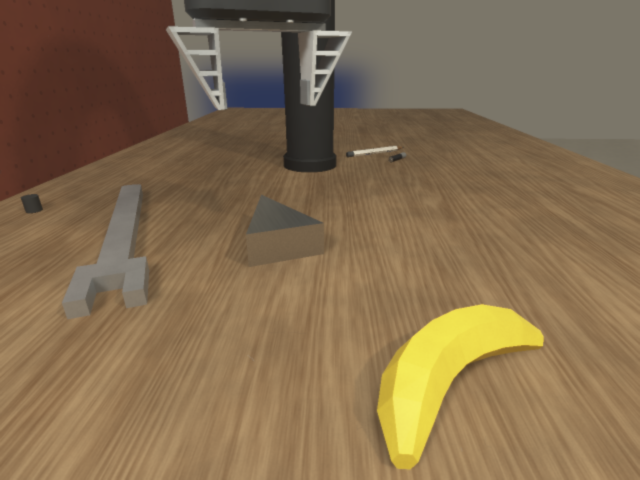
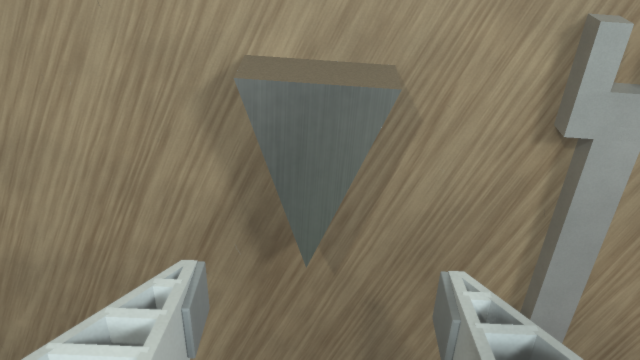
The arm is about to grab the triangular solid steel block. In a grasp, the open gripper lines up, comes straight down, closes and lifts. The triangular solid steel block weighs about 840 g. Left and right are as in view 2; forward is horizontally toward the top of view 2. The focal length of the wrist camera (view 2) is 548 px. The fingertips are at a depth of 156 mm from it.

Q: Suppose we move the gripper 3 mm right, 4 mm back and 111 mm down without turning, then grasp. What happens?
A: A finger hits the triangular solid steel block on the way in.

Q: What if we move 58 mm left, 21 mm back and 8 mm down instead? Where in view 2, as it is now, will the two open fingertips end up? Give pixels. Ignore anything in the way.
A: [38, 315] and [241, 323]

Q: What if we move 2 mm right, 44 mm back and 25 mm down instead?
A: [239, 330] and [417, 338]

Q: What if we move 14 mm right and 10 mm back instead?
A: [259, 311] and [481, 321]
